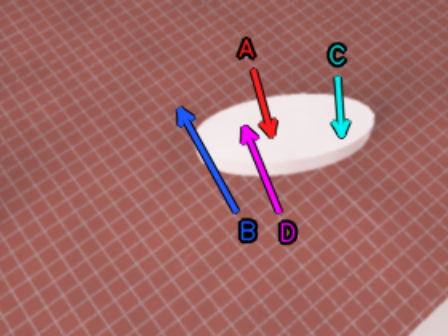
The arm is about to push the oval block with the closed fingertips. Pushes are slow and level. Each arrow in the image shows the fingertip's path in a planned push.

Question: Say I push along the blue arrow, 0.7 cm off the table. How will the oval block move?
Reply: It slides, and turns clockwise by about 20° (seen from above).
